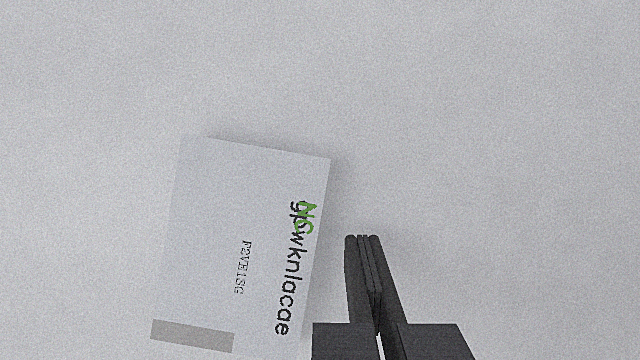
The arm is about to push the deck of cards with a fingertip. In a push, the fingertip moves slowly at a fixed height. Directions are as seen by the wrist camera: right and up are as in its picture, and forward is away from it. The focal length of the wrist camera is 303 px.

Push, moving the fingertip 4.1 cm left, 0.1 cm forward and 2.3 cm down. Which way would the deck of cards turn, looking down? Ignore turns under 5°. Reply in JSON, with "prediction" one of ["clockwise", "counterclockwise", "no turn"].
{"prediction": "clockwise"}
